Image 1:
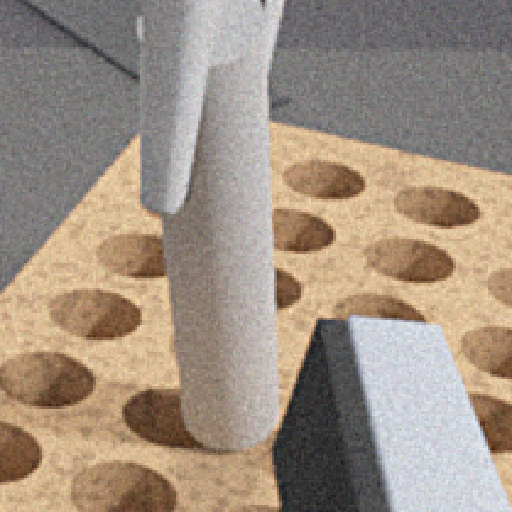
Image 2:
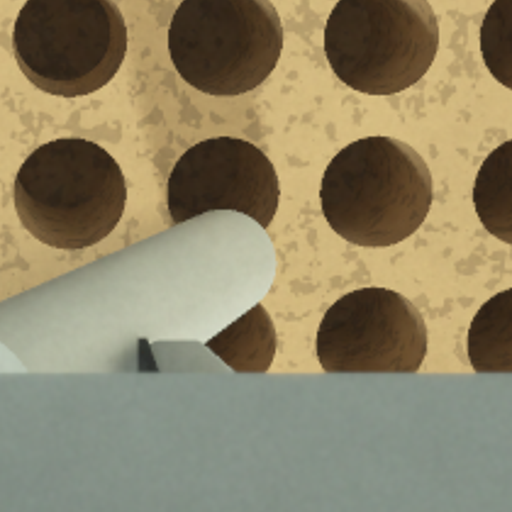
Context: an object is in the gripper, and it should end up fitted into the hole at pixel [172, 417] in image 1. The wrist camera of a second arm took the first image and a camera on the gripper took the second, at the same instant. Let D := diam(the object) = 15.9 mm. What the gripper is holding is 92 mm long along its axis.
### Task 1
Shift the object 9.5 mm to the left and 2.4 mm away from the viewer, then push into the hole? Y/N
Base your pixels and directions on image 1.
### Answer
No. Swing the object's rear end 7° to the right and 22° away from the viewer, pivoting on its leading end. Then make that move, and push it straight in.
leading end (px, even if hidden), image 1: (230, 413)
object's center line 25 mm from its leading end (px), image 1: (223, 327)
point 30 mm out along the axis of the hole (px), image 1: (191, 268)
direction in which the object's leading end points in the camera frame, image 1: [0.21, 0.58, 0.79]
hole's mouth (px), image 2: (223, 193)
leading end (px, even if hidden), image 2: (226, 260)
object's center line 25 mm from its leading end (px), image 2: (178, 288)
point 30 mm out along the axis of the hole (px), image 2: (255, 225)
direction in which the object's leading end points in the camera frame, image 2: [0.40, -0.11, 0.91]
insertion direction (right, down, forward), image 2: [0.00, -0.14, 0.99]
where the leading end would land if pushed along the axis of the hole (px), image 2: (222, 255)
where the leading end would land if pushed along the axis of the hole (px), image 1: (227, 433)
